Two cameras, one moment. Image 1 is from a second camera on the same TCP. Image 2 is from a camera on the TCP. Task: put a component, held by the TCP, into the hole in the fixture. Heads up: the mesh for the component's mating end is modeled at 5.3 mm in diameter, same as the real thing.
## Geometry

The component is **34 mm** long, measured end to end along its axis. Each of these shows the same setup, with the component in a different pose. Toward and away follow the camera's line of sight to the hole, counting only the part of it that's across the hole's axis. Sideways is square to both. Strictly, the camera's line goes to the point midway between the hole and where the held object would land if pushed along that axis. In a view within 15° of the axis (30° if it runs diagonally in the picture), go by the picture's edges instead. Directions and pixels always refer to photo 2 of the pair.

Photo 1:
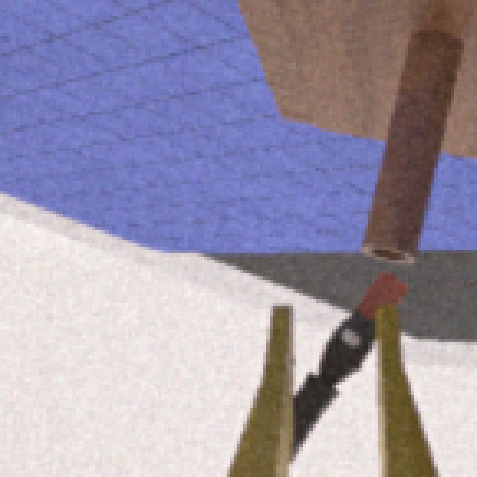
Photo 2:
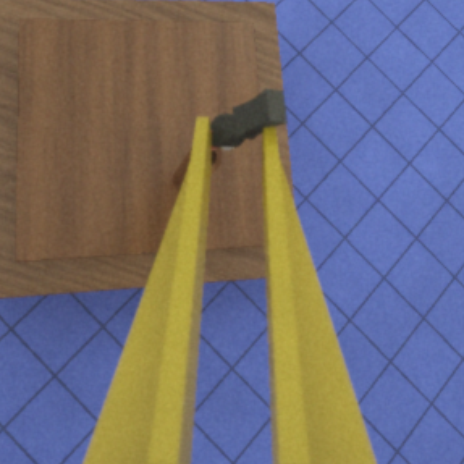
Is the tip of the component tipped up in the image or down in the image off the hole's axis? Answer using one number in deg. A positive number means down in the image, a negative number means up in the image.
5

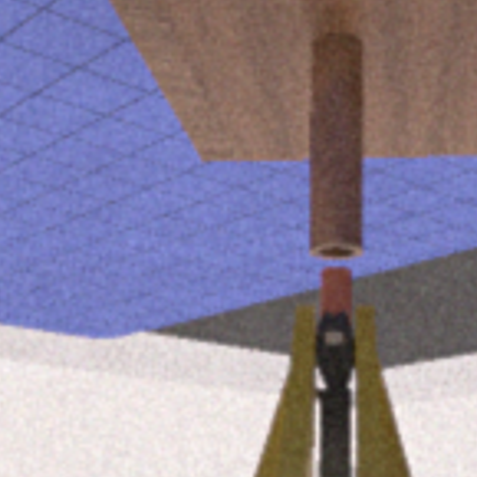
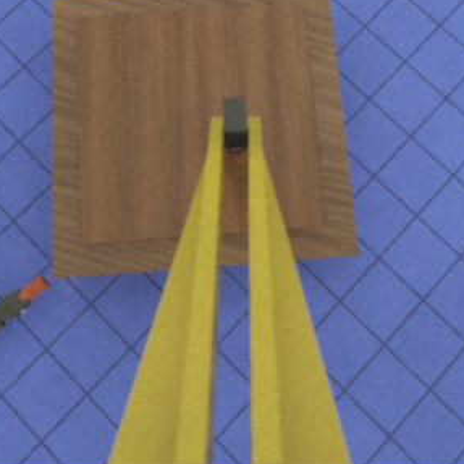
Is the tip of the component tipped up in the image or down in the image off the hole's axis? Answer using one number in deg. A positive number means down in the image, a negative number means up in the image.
0

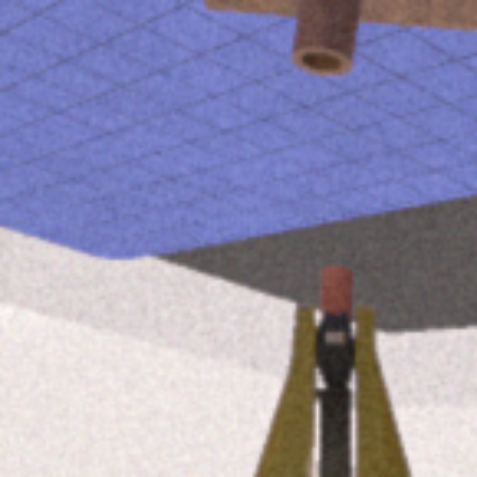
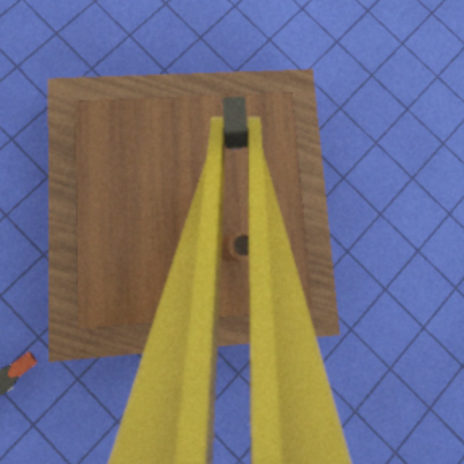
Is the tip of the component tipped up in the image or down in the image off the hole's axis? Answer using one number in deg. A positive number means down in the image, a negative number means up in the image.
0

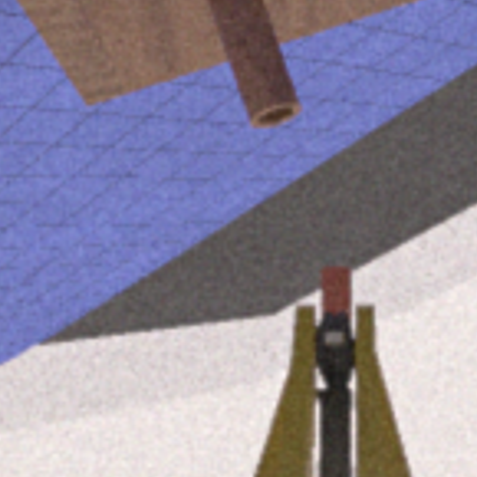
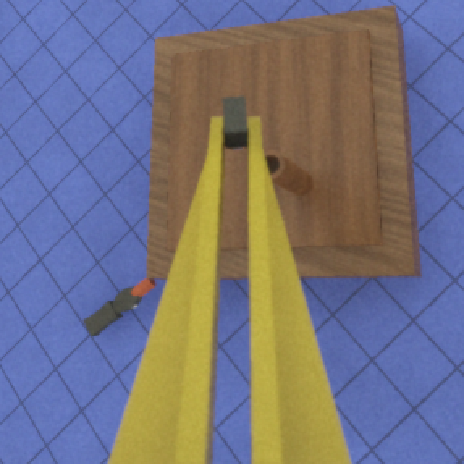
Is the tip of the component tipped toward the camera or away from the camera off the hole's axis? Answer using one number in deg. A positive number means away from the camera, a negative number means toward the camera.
17
